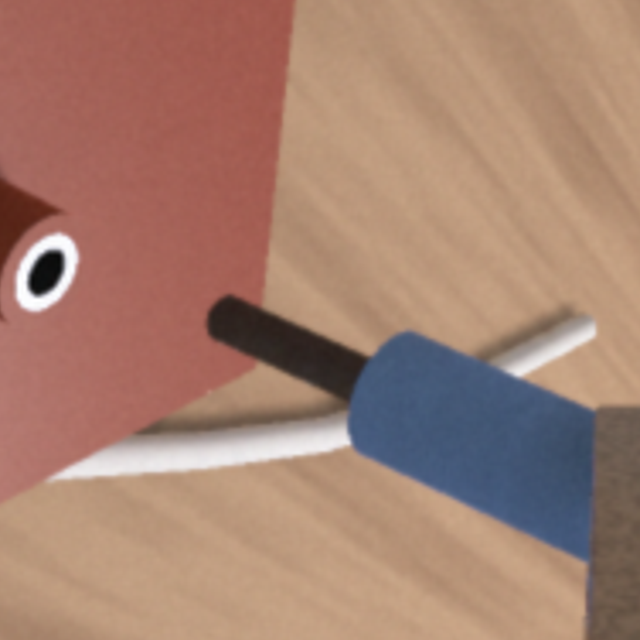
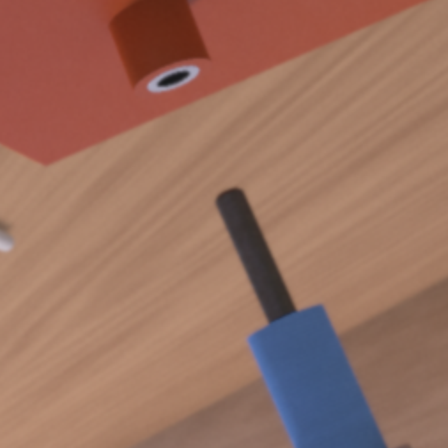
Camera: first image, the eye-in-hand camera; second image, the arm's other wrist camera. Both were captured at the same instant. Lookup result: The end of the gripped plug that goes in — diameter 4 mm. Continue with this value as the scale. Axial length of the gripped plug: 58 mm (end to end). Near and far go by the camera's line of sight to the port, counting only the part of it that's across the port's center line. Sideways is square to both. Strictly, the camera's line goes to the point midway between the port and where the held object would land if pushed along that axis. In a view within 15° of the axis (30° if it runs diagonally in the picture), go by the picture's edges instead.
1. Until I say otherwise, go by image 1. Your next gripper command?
Tilt the gripped plug's rear end 2 degrees toward the bottom of the picture, pivoting on its tip. Move the gripped plug 3.5 mm toward the bottom of the picture and 3.9 mm toward the viewer. Then slide it straight in.
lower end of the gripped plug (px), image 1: (217, 314)
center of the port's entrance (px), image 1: (46, 272)
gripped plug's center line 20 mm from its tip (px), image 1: (409, 402)
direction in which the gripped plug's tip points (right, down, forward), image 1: [-0.83, -0.29, 0.48]
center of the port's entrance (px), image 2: (173, 78)
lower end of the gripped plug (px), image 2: (227, 192)
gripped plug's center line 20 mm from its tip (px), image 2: (291, 336)
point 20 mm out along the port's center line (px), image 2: (230, 226)
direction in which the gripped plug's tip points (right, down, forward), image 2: [-0.41, -0.90, 0.16]
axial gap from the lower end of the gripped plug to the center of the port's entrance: 14.7 mm
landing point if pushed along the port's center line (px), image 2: (186, 87)
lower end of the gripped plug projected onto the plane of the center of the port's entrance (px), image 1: (91, 249)
